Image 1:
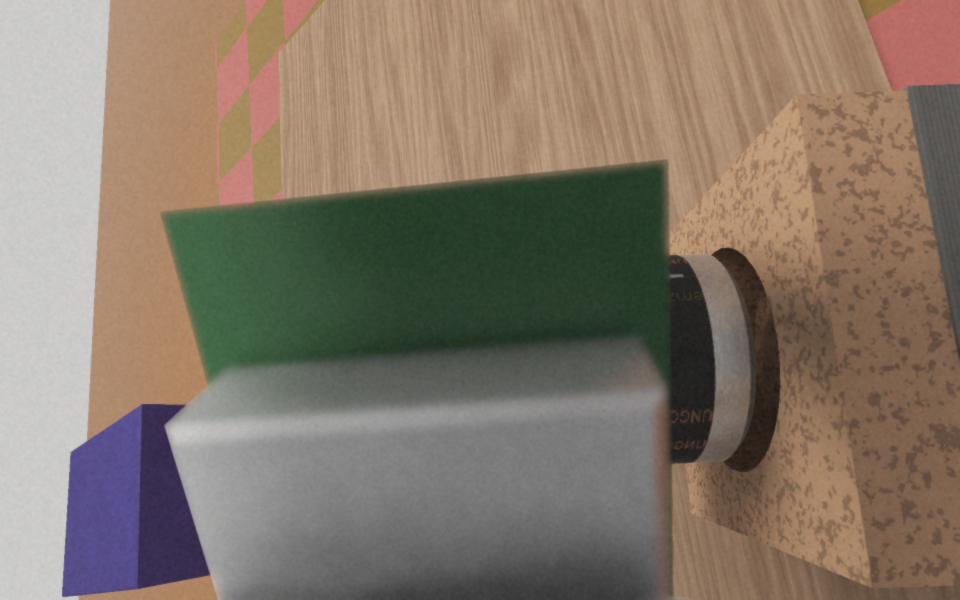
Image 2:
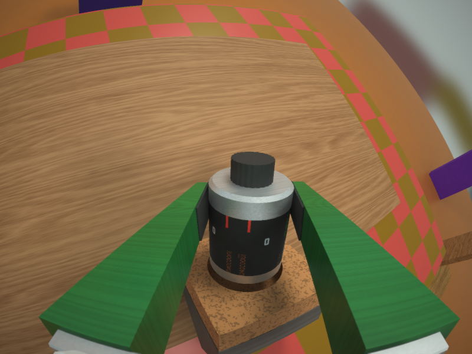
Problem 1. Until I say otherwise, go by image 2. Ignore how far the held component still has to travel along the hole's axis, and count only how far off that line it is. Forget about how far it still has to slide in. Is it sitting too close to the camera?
No
